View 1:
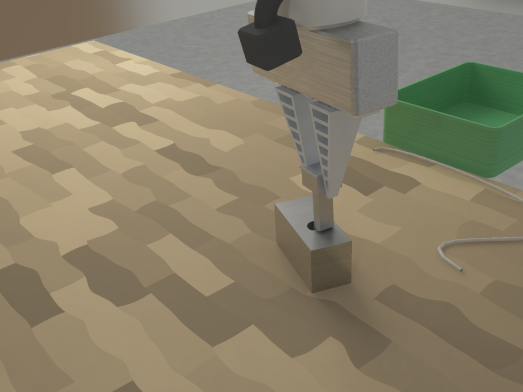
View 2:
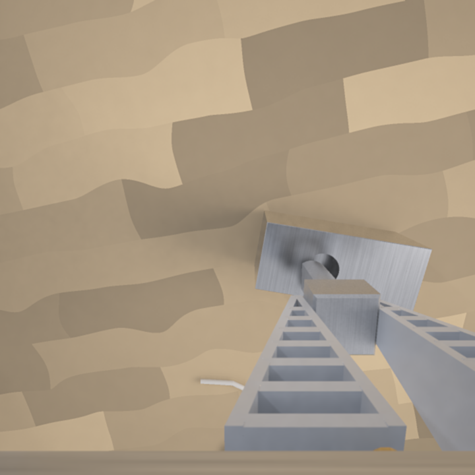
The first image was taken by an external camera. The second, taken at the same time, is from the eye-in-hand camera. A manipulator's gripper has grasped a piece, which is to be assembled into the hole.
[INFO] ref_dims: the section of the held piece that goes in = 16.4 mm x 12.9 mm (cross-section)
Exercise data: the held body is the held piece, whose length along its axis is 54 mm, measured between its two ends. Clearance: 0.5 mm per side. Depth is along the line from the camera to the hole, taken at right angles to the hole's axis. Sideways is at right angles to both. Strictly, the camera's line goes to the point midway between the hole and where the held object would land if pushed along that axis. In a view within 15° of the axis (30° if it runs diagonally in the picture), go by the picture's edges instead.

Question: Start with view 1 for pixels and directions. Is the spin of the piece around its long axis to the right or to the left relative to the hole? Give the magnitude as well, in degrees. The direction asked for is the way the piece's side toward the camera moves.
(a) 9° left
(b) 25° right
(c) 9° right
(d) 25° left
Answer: c
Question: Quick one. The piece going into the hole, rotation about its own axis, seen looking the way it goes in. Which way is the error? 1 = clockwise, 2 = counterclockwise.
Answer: 2
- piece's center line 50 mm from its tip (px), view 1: x=321, y=172
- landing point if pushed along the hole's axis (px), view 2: x=310, y=275
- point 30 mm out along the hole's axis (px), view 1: x=316, y=194
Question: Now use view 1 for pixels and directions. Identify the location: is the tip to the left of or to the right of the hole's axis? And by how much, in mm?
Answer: right, 5.6 mm
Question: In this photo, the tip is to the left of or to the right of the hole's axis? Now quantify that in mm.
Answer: right, 5.6 mm
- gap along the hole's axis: 1.4 mm
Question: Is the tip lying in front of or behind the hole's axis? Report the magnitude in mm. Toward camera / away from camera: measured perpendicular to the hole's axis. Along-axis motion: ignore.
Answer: in front, 3.3 mm
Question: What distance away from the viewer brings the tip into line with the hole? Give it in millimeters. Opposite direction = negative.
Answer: +3.3
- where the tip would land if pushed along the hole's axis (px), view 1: x=324, y=227
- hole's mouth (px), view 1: x=317, y=225
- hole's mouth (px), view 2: x=322, y=270
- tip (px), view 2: x=310, y=276
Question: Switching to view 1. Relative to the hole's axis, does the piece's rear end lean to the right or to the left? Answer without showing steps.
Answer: left
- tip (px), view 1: x=324, y=226
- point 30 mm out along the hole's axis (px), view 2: x=337, y=292
